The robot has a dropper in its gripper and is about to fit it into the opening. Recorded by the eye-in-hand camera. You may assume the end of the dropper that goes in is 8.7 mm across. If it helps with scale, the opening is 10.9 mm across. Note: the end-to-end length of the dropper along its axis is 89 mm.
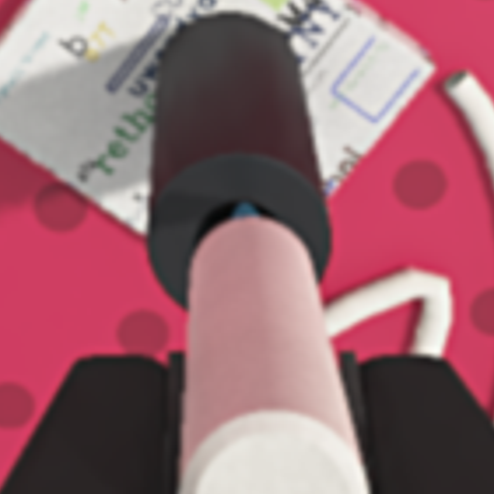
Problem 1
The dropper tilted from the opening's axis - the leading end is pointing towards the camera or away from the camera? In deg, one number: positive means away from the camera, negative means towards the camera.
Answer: 13
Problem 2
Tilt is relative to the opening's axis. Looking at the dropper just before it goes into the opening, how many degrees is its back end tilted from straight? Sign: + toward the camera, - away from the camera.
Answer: +13°
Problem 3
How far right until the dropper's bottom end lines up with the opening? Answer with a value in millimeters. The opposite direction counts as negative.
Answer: -0.9
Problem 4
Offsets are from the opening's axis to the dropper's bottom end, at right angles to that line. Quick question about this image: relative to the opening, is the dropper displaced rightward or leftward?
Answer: It's displaced rightward.
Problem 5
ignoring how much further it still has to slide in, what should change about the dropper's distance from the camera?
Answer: make it farther
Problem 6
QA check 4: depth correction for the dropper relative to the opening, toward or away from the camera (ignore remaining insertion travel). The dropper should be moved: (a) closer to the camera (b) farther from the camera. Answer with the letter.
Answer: b
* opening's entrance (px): [239, 242]
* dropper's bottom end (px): [244, 210]
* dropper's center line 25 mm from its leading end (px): [249, 261]
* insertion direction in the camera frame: [0.00, -0.22, 0.98]
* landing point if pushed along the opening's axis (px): [244, 203]
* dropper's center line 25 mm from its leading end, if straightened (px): [252, 313]
